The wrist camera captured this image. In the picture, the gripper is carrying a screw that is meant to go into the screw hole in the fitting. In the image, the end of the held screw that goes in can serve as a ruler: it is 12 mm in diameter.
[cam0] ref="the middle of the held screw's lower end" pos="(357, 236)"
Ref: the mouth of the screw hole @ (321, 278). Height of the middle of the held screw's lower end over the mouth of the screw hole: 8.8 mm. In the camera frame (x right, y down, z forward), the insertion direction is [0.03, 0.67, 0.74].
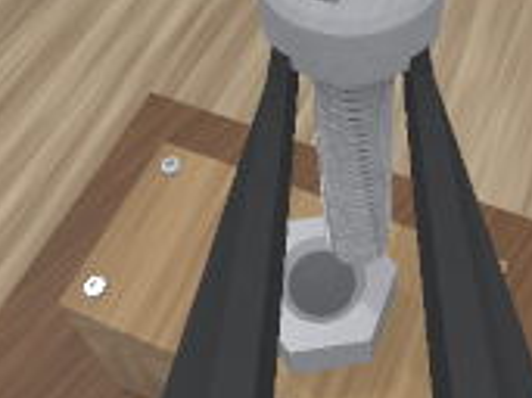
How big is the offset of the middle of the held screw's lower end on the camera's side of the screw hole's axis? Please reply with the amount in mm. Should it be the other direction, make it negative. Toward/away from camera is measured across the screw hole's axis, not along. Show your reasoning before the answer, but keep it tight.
Tip at (357, 236), screw hole at (321, 278)
Gap along the axis ≈ 8.8 mm
Pushed straight in, it lands at (358, 257)
Its miss has a component of 17.9 px away from the camera
Scale that way ≈ 4.98 px/mm
Offset = 17.9 / 4.98 = 3.6 mm
=> -3.6

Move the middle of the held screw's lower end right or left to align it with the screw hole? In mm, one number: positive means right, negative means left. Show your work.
Tip at (357, 236), screw hole at (321, 278)
Gap along the axis ≈ 8.8 mm
Pushed straight in, it lands at (358, 257)
Its miss has a component of 38.4 px right
Scale that way ≈ 5.21 px/mm
Offset = 38.4 / 5.21 = 7.4 mm
=> -7.4

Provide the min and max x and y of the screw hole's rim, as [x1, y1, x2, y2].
[286, 245, 355, 312]

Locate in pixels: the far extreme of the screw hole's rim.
(319, 245)

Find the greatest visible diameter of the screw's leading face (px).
62 px

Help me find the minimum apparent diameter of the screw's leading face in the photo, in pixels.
57 px

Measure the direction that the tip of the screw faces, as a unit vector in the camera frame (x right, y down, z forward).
[0.03, 0.67, 0.74]

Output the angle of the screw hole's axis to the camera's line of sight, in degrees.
24°
